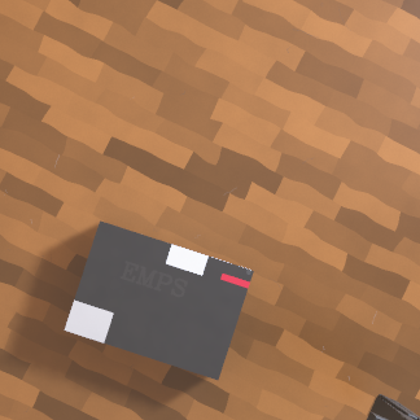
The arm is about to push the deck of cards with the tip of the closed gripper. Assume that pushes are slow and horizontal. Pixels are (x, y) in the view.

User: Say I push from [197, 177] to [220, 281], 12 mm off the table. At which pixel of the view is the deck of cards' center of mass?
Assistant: [158, 299]

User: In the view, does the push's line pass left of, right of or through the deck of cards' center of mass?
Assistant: Right of it

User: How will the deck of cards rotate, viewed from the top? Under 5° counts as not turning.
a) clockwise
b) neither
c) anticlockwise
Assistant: a
